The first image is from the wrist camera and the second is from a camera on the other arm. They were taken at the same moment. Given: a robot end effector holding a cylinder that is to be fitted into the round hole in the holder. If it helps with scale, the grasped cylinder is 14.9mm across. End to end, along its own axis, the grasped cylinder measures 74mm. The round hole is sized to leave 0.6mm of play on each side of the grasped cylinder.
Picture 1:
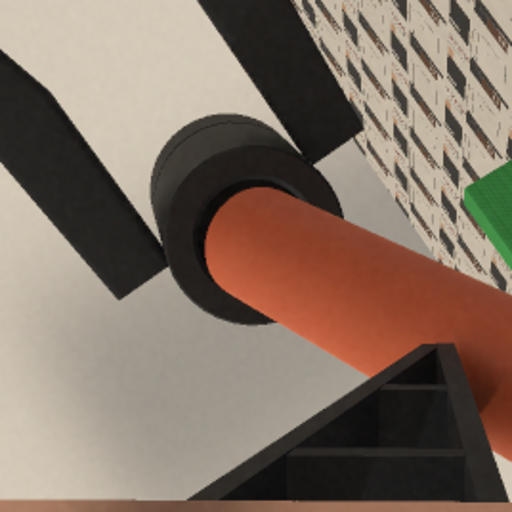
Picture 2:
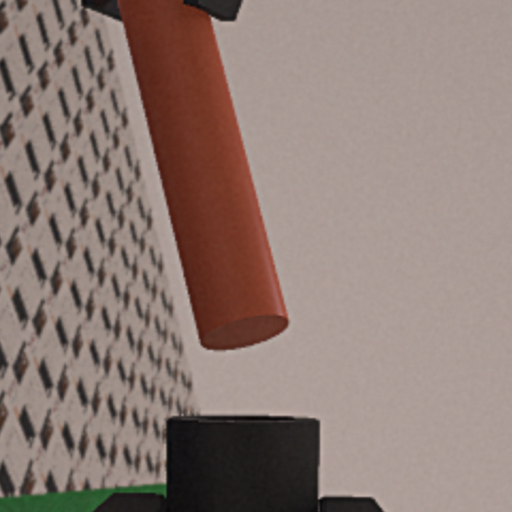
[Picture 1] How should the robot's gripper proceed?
Tilt the cylinder's back end 21° to the left and 5° toward the top of the picture, pivoting on its tip. Move the cylinder 1.4 mm to the right and 1.9 mm toward the bottom of the picture. Then slide it straight in.
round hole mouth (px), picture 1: [255, 237]
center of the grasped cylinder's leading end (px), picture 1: [257, 243]
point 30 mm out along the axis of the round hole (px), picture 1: [284, 283]
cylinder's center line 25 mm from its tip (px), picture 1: [355, 294]
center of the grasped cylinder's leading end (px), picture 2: [244, 333]
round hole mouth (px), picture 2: [243, 418]
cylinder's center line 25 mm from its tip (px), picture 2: [209, 192]
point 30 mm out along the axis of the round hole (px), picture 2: [245, 233]
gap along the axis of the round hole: 13.8 mm
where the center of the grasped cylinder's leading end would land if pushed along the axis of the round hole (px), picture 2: [243, 418]
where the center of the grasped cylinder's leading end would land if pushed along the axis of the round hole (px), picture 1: [245, 224]
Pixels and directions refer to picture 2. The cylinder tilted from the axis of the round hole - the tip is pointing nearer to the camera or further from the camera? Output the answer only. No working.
nearer
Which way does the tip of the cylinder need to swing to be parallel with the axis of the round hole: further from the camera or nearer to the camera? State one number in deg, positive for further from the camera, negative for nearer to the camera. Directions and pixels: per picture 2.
16
